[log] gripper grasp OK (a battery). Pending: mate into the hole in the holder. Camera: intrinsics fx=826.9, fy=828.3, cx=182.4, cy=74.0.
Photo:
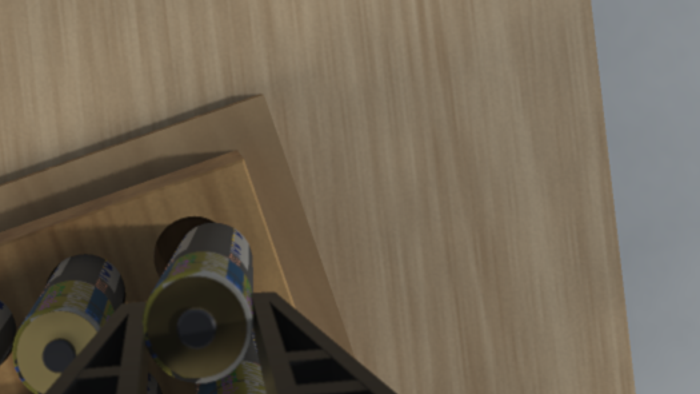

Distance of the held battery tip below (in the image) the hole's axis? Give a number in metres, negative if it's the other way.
+0.0006
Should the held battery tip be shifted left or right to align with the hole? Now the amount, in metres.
0.0039 m left
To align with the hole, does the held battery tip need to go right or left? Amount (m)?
0.0039 m left
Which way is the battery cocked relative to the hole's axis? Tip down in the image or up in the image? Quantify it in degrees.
3 degrees down
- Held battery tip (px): (214, 260)
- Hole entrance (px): (194, 256)
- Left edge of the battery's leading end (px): (177, 260)
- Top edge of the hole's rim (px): (194, 216)
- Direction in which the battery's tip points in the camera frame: [0.08, 0.05, 0.99]
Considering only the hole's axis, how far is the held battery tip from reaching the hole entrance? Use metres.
Unclear from nearly end-on: probably 0.0000 to 0.0100 m. A side view would help.
